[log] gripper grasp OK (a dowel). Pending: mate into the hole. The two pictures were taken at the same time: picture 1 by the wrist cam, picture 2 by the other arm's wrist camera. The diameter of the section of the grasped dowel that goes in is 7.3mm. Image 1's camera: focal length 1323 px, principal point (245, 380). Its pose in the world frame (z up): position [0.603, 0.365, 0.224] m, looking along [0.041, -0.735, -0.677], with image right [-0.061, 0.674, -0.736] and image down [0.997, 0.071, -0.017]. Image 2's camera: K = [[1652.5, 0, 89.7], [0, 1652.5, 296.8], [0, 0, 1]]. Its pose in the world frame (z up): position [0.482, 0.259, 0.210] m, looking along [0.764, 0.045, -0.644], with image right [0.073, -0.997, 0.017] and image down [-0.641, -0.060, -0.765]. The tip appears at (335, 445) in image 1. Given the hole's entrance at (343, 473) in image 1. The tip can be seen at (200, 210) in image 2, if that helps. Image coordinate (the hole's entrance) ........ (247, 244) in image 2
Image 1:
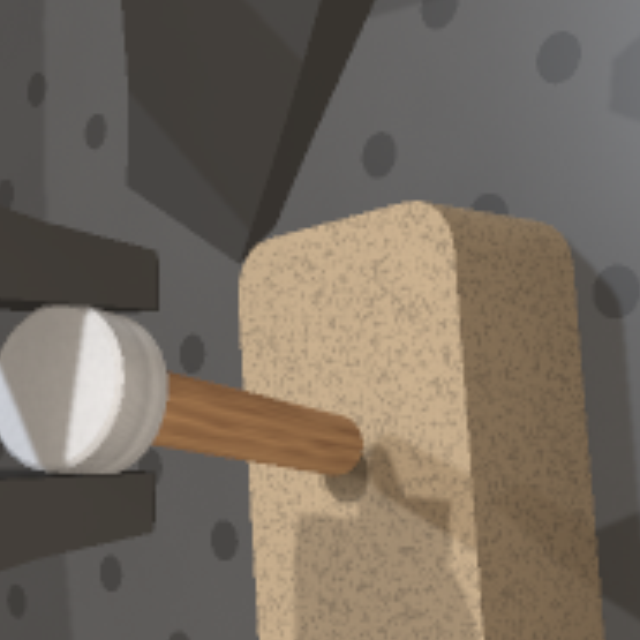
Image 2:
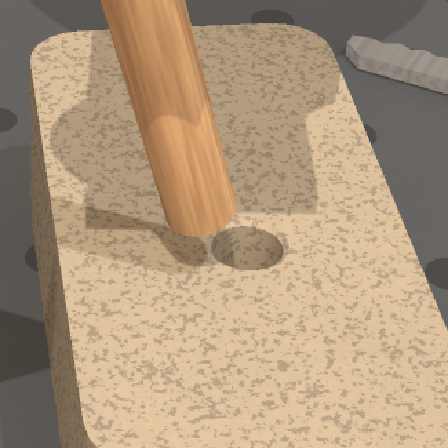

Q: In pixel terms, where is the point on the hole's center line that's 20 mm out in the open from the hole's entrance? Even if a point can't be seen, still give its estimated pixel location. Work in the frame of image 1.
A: (224, 478)
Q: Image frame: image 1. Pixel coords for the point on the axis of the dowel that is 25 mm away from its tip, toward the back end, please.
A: (221, 421)
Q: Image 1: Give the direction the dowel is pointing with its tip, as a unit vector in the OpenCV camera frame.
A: [0.53, 0.14, 0.84]
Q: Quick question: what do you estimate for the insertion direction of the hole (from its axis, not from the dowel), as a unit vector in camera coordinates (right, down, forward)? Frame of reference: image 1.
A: [0.74, 0.02, 0.68]
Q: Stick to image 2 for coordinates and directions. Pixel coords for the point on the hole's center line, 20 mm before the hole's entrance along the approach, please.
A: (263, 84)
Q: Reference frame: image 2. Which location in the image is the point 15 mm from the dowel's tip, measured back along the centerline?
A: (170, 100)
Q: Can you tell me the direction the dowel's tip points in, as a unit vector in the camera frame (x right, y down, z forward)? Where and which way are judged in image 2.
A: [0.24, 0.66, 0.72]
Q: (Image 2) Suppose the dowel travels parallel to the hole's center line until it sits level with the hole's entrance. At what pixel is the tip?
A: (196, 266)
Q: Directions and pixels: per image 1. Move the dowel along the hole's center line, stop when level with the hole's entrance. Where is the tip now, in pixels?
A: (376, 444)
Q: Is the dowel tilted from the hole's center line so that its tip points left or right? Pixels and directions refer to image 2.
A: right
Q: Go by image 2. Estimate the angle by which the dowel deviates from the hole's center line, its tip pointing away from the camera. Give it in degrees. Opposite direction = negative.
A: 9
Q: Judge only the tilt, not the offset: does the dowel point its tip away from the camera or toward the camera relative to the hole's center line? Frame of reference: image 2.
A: away
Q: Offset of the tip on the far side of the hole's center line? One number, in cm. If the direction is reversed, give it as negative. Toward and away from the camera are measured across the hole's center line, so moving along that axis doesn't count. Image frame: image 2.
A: -0.4
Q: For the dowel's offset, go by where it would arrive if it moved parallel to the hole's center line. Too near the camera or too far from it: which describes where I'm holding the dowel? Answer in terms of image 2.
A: Too near the camera.
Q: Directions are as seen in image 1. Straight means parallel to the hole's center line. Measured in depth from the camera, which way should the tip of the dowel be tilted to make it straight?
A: Toward the camera
